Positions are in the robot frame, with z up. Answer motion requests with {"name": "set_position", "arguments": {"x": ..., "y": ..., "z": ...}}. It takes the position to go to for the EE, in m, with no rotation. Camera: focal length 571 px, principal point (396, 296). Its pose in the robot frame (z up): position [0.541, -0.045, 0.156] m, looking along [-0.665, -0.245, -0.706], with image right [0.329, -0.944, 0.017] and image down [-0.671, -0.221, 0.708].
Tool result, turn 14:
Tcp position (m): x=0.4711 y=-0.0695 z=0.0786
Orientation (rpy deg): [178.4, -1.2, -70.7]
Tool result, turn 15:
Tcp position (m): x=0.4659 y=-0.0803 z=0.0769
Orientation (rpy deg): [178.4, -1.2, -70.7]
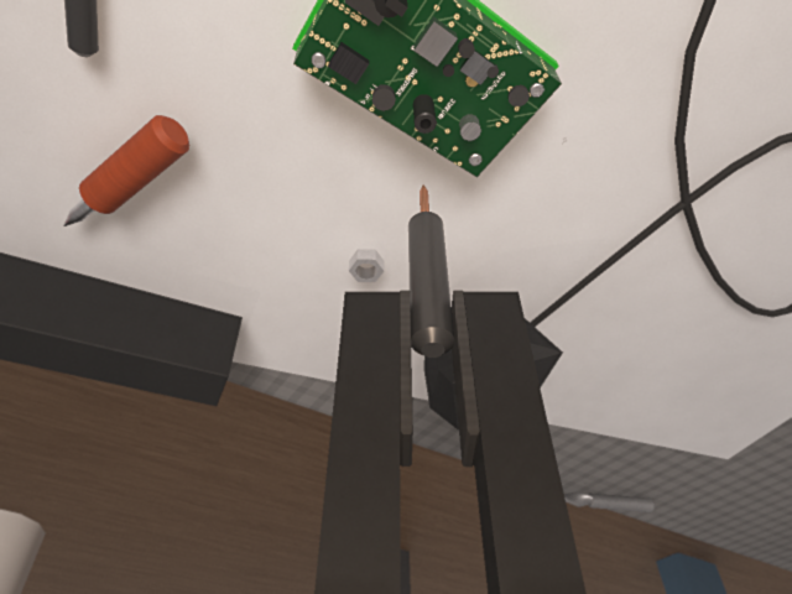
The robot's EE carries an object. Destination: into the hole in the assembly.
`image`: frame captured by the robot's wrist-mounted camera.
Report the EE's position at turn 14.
x=0.4711 y=-0.0695 z=0.0786

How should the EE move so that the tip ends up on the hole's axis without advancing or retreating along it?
{"name": "set_position", "arguments": {"x": 0.4682, "y": -0.0817, "z": 0.0769}}

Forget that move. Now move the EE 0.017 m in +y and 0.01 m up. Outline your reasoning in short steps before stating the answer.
Now at x=0.4659 y=-0.0803 z=0.0769
Move by x=0.0000 y=0.0170 z=0.0100
x: 0.4659 + 0.0000 = 0.4659
y: -0.0803 + 0.0170 = -0.0633
z: 0.0769 + 0.0100 = 0.0869
=> {"name": "set_position", "arguments": {"x": 0.4659, "y": -0.0633, "z": 0.0869}}

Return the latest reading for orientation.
[178.4, -1.2, -70.7]
